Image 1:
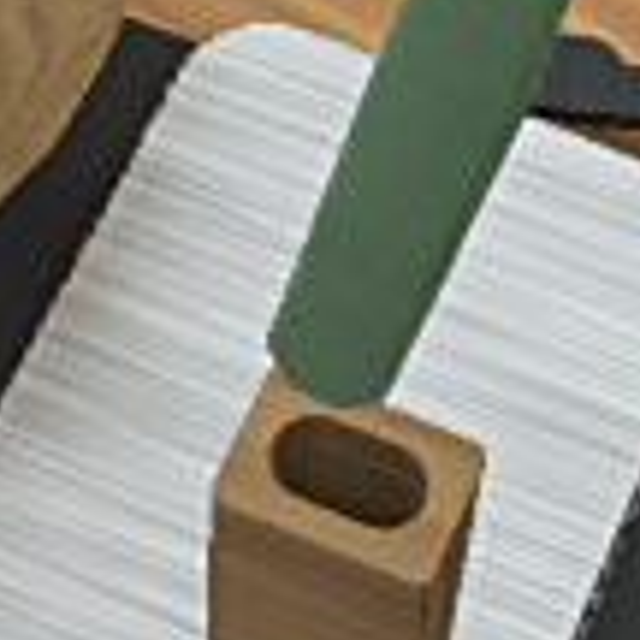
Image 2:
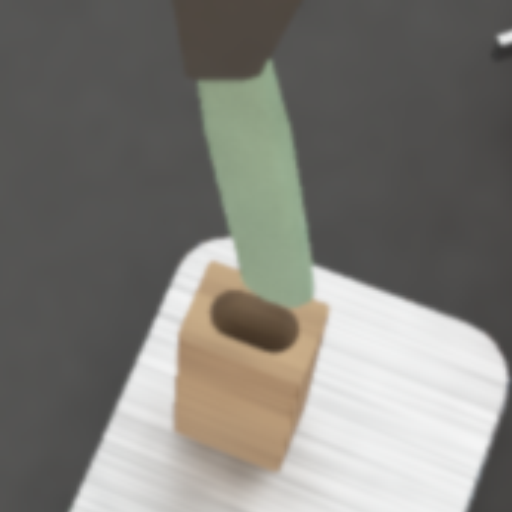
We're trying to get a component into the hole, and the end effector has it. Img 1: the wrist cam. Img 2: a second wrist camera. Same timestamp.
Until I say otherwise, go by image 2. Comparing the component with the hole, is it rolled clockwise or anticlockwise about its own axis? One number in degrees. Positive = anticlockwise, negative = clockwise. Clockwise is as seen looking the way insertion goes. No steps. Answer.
-1
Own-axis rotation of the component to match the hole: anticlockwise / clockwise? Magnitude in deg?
anticlockwise, 1°
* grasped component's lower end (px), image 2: (281, 295)
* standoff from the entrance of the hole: 12.4 mm
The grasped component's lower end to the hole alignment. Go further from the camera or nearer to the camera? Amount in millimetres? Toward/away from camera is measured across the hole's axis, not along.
further, 0.6 mm
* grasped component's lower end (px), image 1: (320, 382)
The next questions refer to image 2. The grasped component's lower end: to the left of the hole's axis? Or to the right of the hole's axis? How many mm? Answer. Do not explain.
right, 2.8 mm
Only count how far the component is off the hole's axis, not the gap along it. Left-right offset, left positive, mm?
-2.8 mm
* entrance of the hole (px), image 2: (254, 321)
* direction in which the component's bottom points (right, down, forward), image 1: [-0.18, 0.51, 0.84]
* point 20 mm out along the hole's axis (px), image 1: (363, 350)
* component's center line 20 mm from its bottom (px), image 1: (376, 256)
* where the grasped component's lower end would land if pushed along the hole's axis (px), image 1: (313, 456)
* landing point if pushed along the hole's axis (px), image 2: (274, 329)
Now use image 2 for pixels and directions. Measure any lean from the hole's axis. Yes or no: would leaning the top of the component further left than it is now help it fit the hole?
no
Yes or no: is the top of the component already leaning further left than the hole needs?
yes
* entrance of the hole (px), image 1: (349, 471)
